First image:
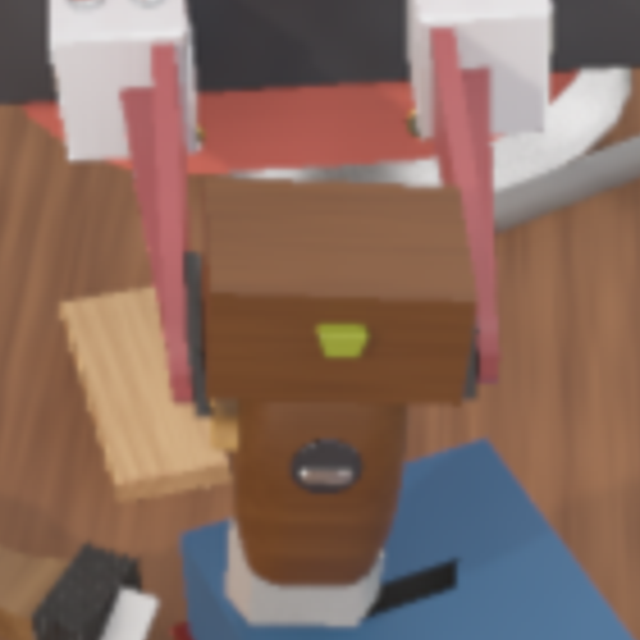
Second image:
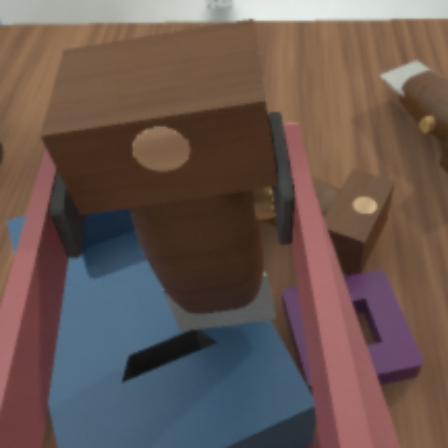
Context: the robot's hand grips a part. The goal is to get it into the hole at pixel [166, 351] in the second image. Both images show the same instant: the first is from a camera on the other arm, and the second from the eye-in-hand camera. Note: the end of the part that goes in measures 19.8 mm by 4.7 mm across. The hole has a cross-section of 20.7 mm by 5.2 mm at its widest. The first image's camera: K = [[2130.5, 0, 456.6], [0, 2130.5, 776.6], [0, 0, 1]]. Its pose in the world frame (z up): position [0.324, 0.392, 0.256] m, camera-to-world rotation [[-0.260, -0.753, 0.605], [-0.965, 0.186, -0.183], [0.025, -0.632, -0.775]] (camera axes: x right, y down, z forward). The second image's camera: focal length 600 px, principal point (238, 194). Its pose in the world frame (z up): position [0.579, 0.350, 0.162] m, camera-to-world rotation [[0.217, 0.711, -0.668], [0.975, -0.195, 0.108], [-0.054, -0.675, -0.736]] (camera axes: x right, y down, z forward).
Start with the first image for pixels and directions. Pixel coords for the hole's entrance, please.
(397, 592)
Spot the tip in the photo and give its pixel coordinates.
(302, 612)
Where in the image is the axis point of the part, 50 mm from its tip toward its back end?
(332, 312)
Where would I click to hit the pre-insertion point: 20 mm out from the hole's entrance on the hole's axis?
(398, 482)
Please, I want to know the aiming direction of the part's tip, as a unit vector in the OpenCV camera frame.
[-0.12, 0.61, 0.78]
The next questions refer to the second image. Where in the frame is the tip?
(227, 315)
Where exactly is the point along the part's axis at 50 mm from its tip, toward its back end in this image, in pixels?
(172, 131)
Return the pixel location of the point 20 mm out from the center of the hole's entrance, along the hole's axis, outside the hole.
(150, 298)
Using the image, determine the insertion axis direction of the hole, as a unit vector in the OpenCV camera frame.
[0.05, 0.68, 0.74]
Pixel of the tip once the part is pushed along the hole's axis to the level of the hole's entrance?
(228, 323)
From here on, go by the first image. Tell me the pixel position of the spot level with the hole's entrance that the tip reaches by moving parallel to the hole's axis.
(303, 627)
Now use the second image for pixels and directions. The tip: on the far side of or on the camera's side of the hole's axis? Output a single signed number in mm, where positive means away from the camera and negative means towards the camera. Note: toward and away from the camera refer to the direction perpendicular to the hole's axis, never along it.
3
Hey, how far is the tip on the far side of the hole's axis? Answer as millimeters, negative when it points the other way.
3
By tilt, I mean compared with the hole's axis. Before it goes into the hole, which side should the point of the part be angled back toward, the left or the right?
It should be angled back toward the left.
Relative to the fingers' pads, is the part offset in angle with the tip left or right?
Right
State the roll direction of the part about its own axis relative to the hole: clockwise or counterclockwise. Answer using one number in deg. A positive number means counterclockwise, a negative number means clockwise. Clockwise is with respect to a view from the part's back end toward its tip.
-20.3
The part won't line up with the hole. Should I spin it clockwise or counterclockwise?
Spin it 20.3° counterclockwise.
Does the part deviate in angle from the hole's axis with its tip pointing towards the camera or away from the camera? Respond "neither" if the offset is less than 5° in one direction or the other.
neither
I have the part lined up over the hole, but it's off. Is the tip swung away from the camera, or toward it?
Toward the camera.
